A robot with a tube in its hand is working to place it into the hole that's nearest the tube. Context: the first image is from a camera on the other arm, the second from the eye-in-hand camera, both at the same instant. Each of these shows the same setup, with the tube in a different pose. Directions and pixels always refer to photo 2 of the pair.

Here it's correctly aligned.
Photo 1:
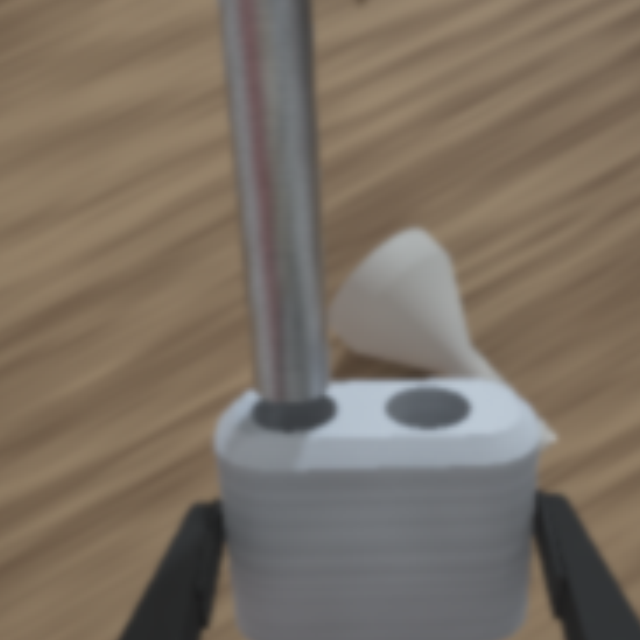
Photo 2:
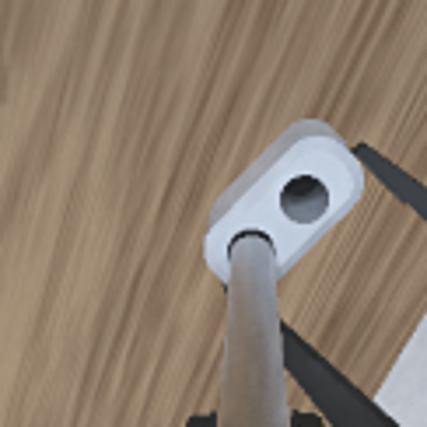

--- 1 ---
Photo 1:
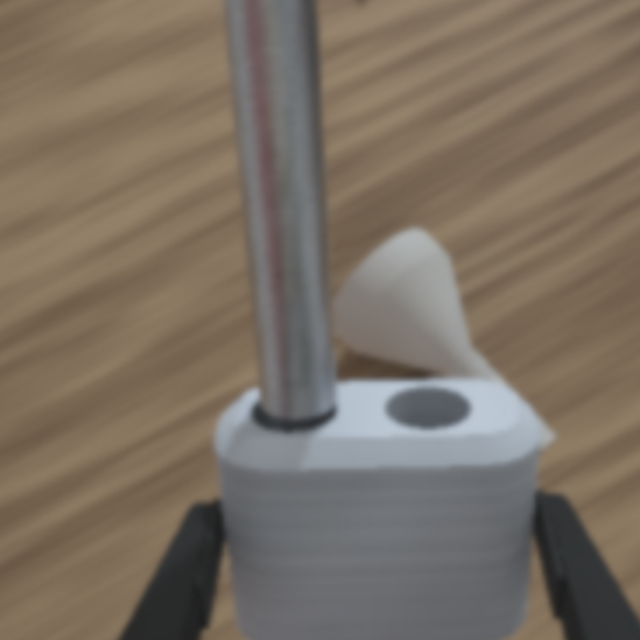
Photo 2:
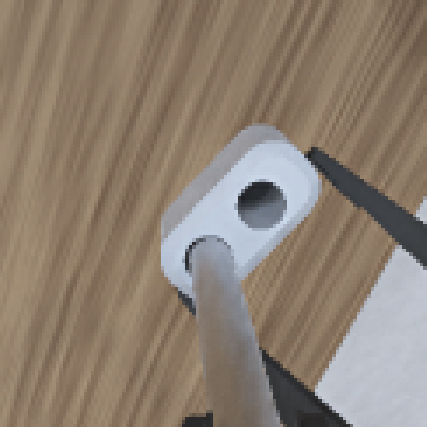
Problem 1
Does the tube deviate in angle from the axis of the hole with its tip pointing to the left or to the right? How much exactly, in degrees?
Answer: 0°
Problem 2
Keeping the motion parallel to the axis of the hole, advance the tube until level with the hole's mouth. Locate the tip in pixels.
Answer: (211, 257)

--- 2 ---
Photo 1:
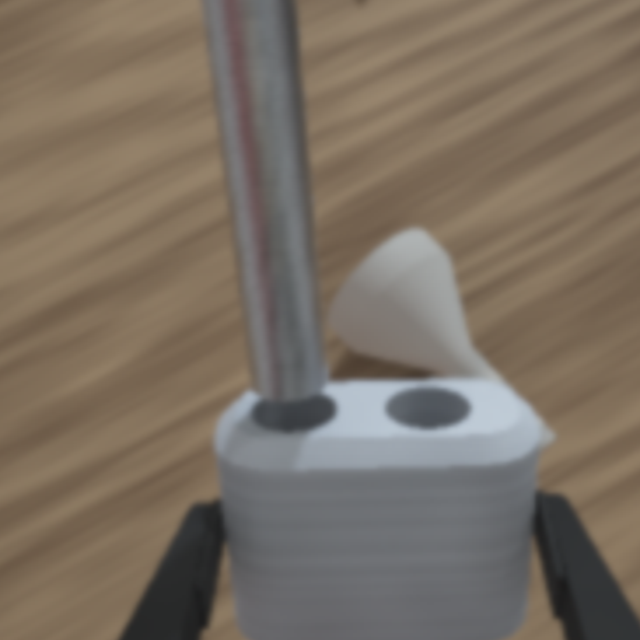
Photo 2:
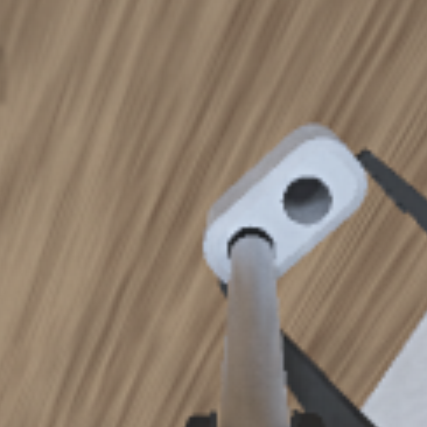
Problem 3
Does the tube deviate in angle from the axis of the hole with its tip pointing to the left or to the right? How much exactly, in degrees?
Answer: 0°
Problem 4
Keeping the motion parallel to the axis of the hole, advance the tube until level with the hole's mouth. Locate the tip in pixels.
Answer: (251, 252)

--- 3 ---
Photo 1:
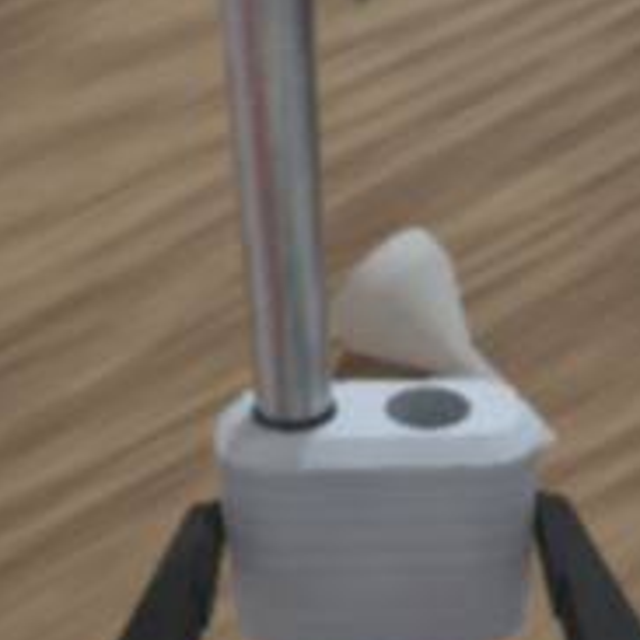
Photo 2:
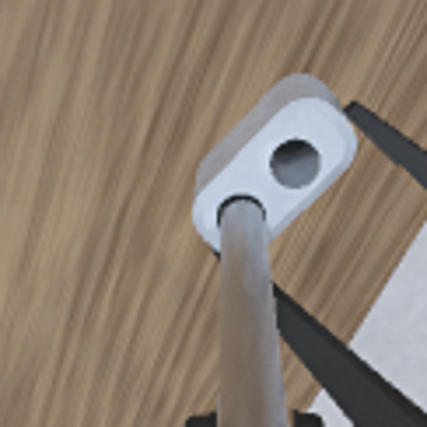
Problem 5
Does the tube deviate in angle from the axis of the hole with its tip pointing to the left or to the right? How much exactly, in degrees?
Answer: 0°
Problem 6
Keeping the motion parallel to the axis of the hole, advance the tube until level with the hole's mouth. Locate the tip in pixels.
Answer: (242, 218)
